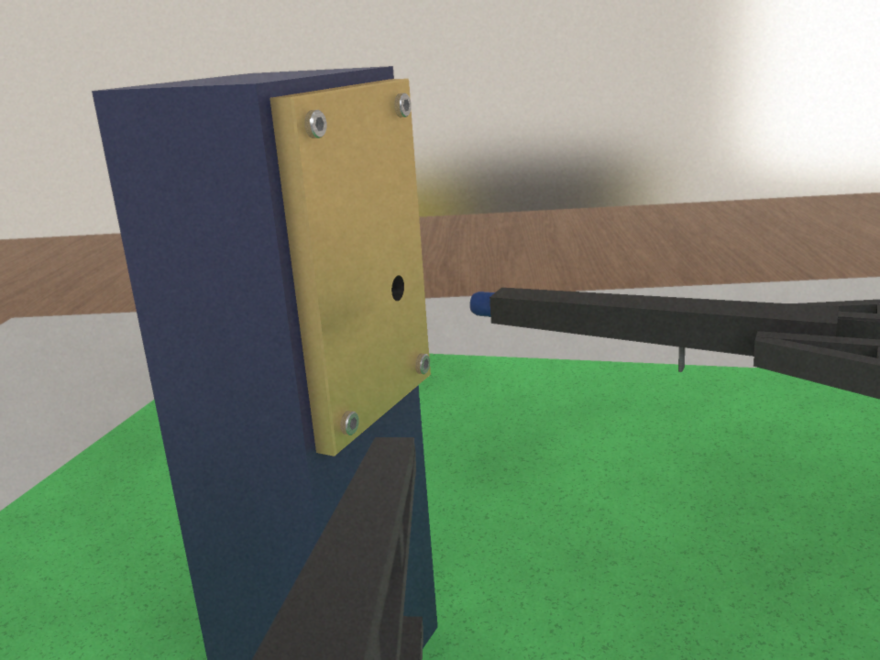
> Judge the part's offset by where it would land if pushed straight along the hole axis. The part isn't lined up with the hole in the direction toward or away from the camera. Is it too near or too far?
Too far
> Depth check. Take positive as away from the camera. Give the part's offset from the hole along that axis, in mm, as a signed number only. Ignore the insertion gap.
+4
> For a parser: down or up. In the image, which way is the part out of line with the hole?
down
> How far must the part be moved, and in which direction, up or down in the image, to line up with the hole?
2 mm up
